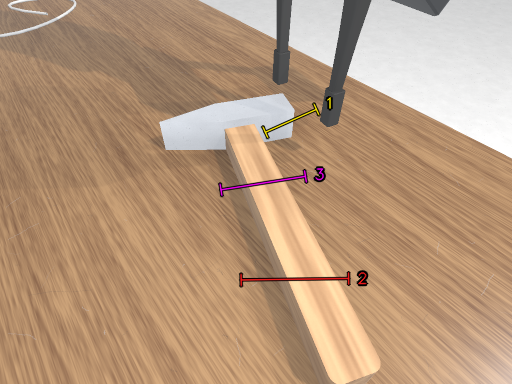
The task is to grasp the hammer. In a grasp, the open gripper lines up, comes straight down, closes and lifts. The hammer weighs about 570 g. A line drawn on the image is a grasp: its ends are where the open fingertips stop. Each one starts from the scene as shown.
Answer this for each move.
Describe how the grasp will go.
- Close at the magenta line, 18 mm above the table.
It swings in the fingers, since they grip too far from its center of mass.
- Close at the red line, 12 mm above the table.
It swings in the fingers, since they grip too far from its center of mass.
